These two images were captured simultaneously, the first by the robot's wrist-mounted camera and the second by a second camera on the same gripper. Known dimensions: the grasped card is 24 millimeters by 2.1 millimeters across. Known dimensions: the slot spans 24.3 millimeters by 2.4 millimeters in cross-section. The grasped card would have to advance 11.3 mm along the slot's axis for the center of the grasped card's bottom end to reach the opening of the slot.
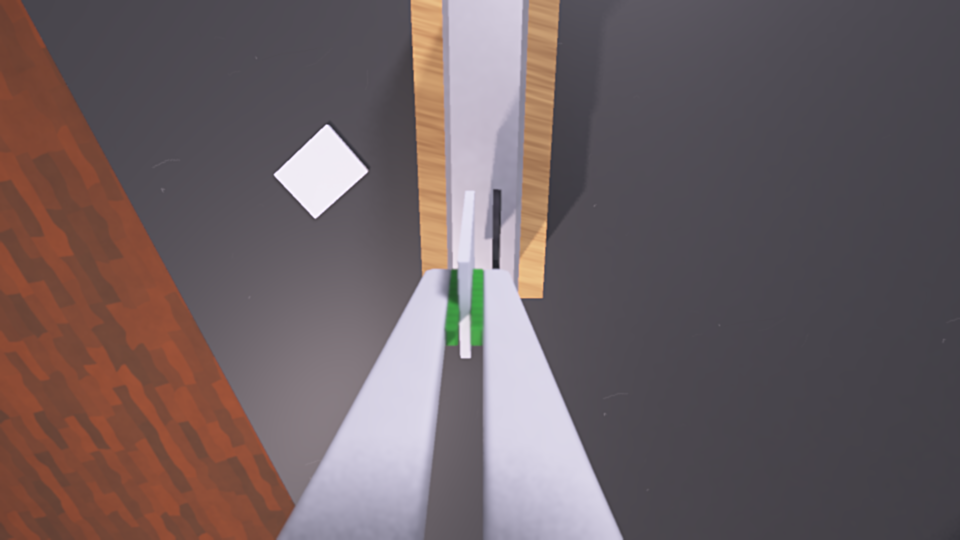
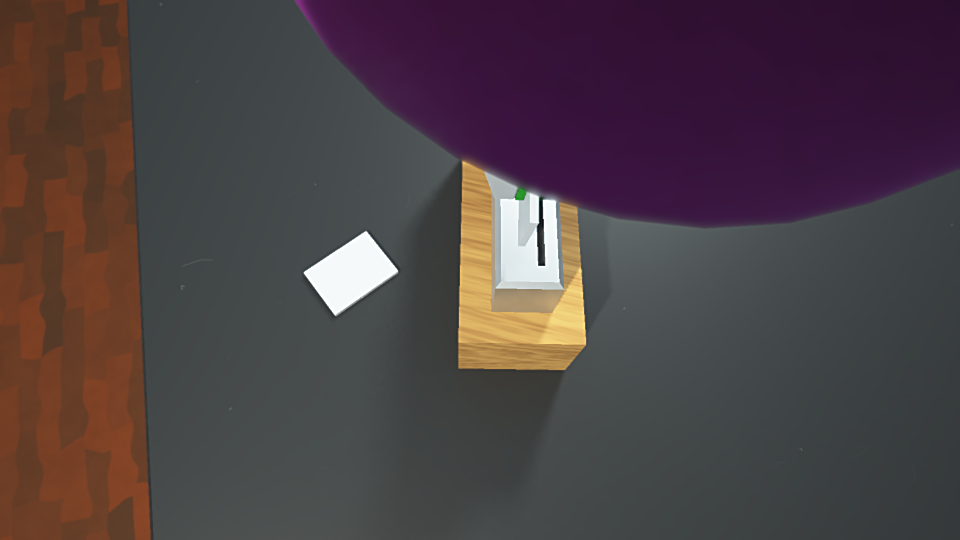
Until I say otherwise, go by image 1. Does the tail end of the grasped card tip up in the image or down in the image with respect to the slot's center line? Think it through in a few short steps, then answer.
Leading end at [470, 234]
30 mm back along its center line: [465, 307]
If it were straight, that would be at [466, 272]
The difference has a component of 37.0 px down in the image
At about 4.84 px/mm, that's 37.0 / 4.84 = 7.6 mm
Its tail end leans asin(7.6 / 30) = 15° that way, so its leading end points up in the image
Answer: Down
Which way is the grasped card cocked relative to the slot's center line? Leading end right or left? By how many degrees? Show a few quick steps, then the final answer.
Leading end at [470, 234]
30 mm back along its center line: [465, 307]
If it were straight, that would be at [466, 272]
The difference has a component of 1.7 px left
At about 5.18 px/mm, that's 1.7 / 5.18 = 0.3 mm
Its tail end leans asin(0.3 / 30) = 1° that way, so its leading end points right
Answer: 1° right
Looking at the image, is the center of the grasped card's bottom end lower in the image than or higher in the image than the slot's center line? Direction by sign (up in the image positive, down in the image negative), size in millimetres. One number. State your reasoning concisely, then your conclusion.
Leading end at [470, 234], slot at [496, 232]
Gap along the axis ≈ 11.3 mm
Pushed straight in, it lands at [471, 225]
Its miss has a component of 7.1 px up in the image
Scale that way ≈ 3.45 px/mm
Offset = 7.1 / 3.45 = 2.1 mm
Answer: 2.1
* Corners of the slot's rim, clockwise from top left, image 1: [492, 189], [501, 189], [499, 272], [491, 272]
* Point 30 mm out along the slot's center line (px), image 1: [501, 264]
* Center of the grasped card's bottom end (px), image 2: [521, 206]
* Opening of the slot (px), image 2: [540, 230]
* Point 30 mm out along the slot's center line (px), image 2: [555, 179]
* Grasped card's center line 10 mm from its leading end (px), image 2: [525, 198]
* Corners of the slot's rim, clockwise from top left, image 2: [535, 197], [542, 197], [545, 265], [537, 265]
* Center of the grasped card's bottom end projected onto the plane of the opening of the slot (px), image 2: [518, 224]
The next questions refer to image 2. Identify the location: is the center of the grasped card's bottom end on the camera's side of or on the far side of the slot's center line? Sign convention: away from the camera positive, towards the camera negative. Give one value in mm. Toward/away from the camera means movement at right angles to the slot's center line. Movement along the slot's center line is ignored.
0.2
